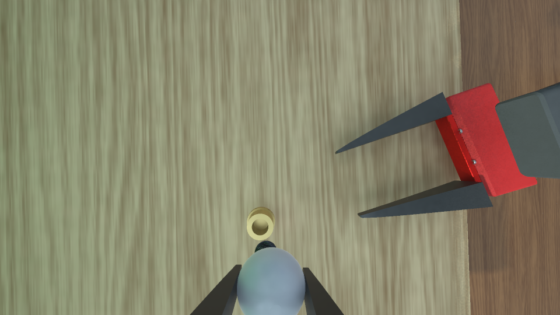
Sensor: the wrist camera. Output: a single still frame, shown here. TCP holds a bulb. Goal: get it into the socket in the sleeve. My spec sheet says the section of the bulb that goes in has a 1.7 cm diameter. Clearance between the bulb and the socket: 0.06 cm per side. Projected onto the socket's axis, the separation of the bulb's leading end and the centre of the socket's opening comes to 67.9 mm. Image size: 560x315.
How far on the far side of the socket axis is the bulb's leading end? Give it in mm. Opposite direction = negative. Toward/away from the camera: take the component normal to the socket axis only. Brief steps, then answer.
Leading end at (265, 251), socket at (260, 227)
Gap along the axis ≈ 67.9 mm
Pushed straight in, it lands at (267, 222)
Its miss has a component of 5.7 px to the near side
Scale that way ≈ 0.92 px/mm
Offset = 5.7 / 0.92 = 6.2 mm
Answer: -6.2

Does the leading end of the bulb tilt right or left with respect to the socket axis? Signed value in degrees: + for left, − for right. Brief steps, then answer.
Leading end at (265, 251)
50 mm back along its center line: (273, 299)
If it were straight, that would be at (262, 299)
The difference has a component of 11.3 px right
At about 2.02 px/mm, that's 11.3 / 2.02 = 5.6 mm
Its back end leans asin(5.6 / 50) = 6° that way, so its leading end points left
Answer: 6
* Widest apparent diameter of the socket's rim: 17 px
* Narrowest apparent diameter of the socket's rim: 16 px
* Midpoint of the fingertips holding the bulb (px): (271, 274)
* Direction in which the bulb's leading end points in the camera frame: [-0.15, 0.00, 0.99]
